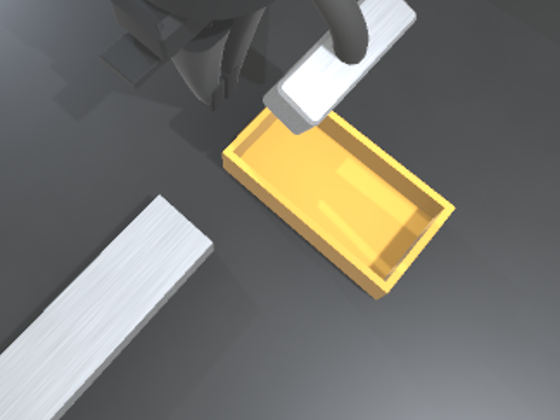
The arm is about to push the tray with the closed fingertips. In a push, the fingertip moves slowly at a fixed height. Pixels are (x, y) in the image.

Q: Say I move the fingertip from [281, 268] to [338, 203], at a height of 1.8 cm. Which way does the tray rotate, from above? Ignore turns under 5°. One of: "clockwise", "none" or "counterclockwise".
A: counterclockwise
